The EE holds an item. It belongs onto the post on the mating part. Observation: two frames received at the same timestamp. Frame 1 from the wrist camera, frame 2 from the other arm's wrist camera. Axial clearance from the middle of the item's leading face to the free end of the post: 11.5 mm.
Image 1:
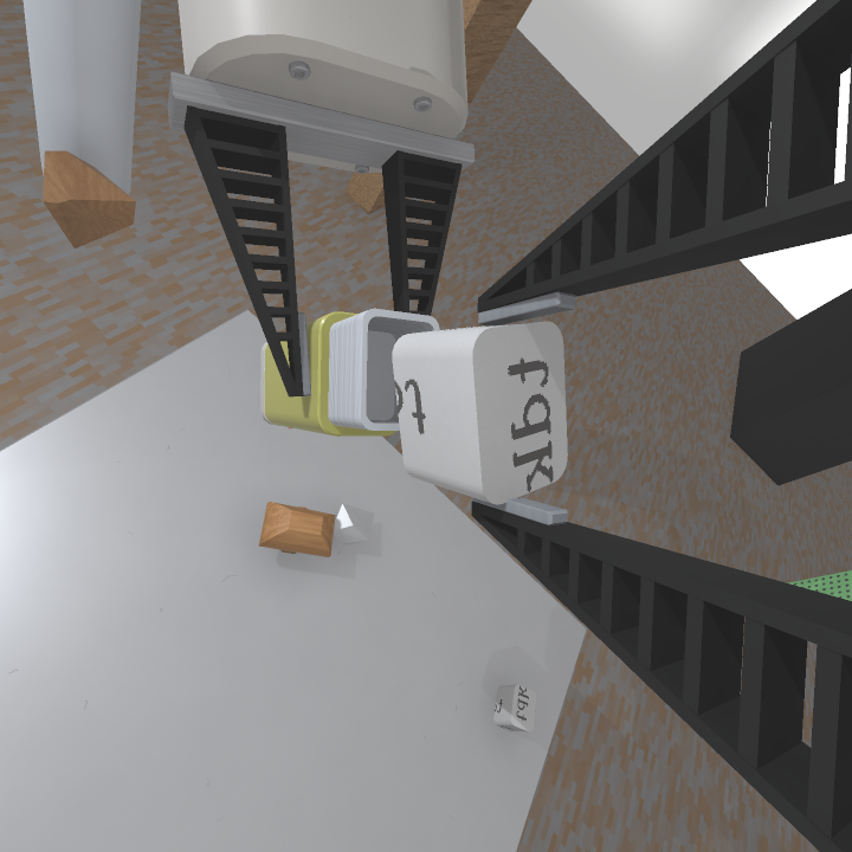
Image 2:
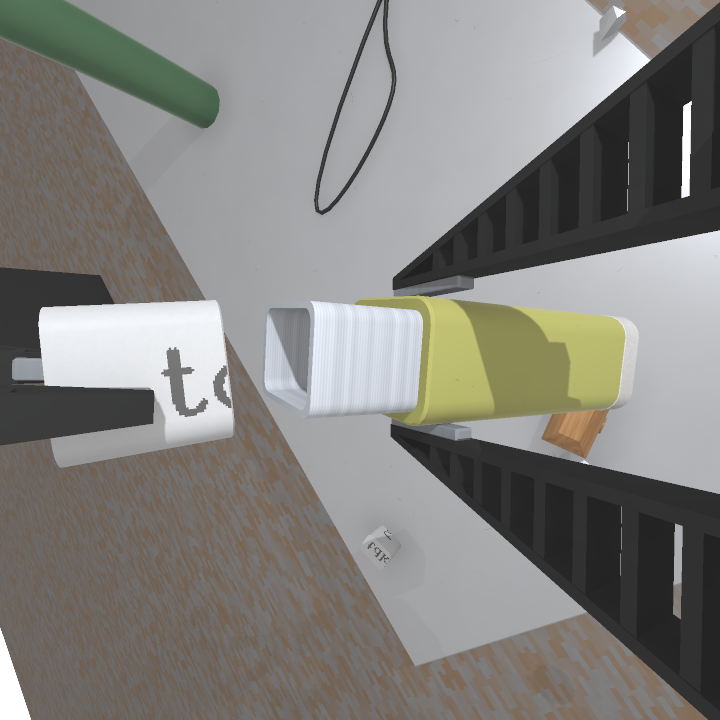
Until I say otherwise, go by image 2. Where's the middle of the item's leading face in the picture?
(217, 371)
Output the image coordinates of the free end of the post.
(284, 354)
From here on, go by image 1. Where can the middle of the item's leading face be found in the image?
(441, 402)
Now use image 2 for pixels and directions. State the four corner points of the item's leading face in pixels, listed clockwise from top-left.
(219, 294), (237, 439), (216, 426), (204, 324)
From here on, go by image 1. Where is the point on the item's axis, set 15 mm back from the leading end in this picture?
(486, 407)
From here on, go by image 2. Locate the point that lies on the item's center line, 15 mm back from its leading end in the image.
(135, 381)
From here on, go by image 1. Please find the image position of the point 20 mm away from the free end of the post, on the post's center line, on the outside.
(445, 367)
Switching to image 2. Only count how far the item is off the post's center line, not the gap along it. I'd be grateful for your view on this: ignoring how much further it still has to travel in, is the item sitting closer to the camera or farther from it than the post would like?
farther
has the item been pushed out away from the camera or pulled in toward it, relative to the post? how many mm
pushed out away from the camera, 7.9 mm
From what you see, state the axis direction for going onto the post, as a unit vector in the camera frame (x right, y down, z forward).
[0.87, 0.01, 0.50]
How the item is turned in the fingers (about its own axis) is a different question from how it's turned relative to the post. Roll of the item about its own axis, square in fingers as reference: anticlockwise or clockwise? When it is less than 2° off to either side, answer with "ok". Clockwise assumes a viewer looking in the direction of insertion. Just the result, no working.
Anticlockwise
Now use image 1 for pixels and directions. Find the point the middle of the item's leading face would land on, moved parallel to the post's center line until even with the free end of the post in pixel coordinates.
(417, 402)
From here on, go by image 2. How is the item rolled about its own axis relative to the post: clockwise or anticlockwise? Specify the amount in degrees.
11° anticlockwise
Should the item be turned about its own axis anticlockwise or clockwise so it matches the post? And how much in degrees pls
11° clockwise
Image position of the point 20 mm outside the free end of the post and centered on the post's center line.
(177, 352)
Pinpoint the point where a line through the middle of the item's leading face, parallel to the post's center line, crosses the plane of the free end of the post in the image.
(272, 371)
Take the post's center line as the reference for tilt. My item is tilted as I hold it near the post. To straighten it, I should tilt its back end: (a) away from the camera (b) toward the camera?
b
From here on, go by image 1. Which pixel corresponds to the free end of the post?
(401, 371)
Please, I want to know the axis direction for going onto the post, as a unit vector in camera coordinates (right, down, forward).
[-0.50, -0.05, 0.86]
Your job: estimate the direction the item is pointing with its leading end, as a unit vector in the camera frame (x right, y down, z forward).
[-0.60, -0.11, 0.79]
